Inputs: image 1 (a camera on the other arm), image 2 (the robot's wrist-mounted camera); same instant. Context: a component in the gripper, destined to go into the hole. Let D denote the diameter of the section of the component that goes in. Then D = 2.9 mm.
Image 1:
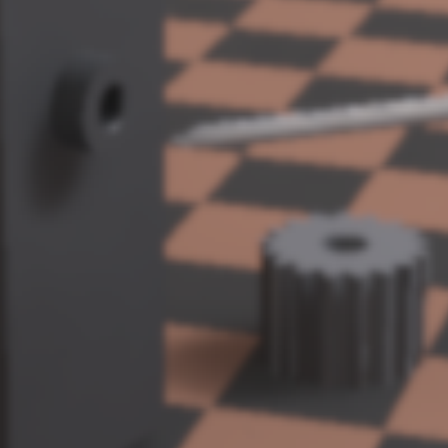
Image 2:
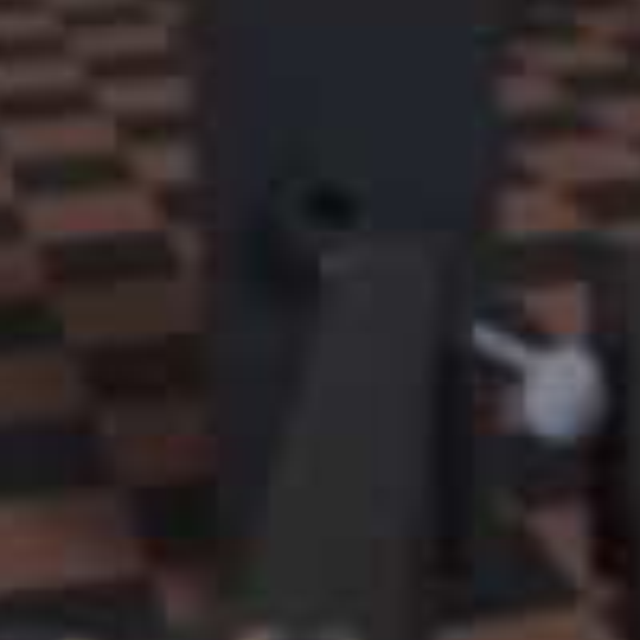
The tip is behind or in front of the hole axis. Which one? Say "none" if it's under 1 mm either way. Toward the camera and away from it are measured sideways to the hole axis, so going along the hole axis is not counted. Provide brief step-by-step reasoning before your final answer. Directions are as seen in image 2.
Image 2: tip at (327, 263), hole at (328, 210)
Image 1: tip at (172, 142), hole at (112, 106)
Let g be the gap along the axis, d the offset away from image 2's camera, and s the offset to the right in image 2
s ≈ 0.0 mm
In image 2 it looks 5.6 mm out along the axis: 0.34 g + 0.94 d = 5.6
In image 1 it looks 7.9 mm out along the axis: 0.84 g + 0.18 d + 0.51 s = 7.9
Solving: g = 8.8 mm, d = 2.8 mm
=> Behind
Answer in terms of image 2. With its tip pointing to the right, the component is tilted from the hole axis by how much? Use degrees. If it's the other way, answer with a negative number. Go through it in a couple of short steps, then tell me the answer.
Tip at (327, 263)
50 mm back along its center line: (459, 336)
If it were straight, that would be at (322, 477)
The difference has a component of 133.4 px to the right
At about 11.96 px/mm, that's 133.4 / 11.96 = 11.2 mm
Its tail end leans asin(11.2 / 50) = 13° that way, so its tip points to the left
=> -13
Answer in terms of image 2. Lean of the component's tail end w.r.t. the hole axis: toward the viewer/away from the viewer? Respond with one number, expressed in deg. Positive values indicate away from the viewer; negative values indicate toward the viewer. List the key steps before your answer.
Tip at (327, 263)
50 mm back along its center line: (459, 336)
If it were straight, that would be at (322, 477)
The difference has a component of 130.6 px toward the viewer
At about 10.82 px/mm, that's 130.6 / 10.82 = 12.1 mm
Its tail end leans asin(12.1 / 50) = 14° that way, so its tip points away from the viewer
=> -14
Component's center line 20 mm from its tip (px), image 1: (328, 123)
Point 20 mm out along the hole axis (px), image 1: (252, 136)
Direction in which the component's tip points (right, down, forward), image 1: [-0.95, 0.12, 0.29]
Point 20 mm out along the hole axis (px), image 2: (326, 277)
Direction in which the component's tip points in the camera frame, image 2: [-0.33, -0.06, 0.94]
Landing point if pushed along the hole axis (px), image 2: (328, 235)
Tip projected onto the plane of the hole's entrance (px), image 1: (111, 129)
